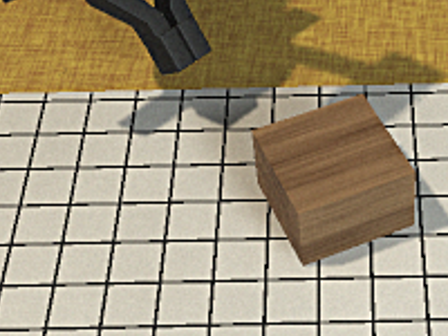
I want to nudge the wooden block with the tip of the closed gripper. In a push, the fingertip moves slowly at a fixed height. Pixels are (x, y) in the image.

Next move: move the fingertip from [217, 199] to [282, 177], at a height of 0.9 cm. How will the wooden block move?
It slides, and turns clockwise by about 20° (seen from above).

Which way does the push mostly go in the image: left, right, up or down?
right
